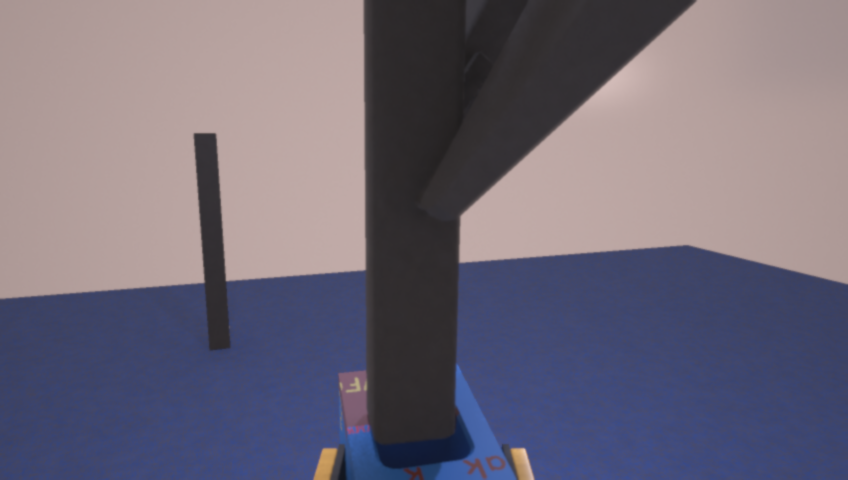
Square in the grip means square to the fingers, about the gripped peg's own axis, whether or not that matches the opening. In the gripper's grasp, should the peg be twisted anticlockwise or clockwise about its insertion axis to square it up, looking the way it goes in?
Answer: Anticlockwise
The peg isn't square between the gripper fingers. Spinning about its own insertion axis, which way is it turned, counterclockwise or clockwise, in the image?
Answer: clockwise
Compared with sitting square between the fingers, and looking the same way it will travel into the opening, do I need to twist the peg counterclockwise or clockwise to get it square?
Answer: counterclockwise
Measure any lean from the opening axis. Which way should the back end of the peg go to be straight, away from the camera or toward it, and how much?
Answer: Toward the camera, 9 degrees.
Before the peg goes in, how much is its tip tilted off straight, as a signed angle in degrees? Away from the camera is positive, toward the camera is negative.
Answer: -9°
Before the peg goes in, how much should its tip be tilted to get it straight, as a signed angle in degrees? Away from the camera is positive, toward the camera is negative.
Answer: +9°
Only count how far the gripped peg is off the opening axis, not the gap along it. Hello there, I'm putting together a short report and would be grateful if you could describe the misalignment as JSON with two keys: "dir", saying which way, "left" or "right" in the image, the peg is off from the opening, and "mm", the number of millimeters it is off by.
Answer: {"dir": "left", "mm": 2.0}
